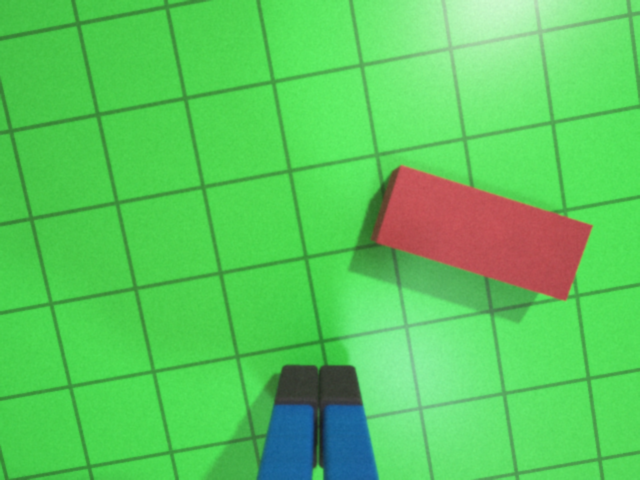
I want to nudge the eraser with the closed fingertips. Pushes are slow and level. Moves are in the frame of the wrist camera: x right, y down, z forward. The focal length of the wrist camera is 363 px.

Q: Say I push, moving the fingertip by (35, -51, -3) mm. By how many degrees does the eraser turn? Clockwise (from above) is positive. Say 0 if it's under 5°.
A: 42

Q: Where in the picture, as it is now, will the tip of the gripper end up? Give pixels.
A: (451, 209)

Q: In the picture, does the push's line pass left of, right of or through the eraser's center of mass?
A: Left of it

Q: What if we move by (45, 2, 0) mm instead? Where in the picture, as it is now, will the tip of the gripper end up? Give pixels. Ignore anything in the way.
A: (483, 401)

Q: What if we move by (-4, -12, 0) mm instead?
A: (303, 349)
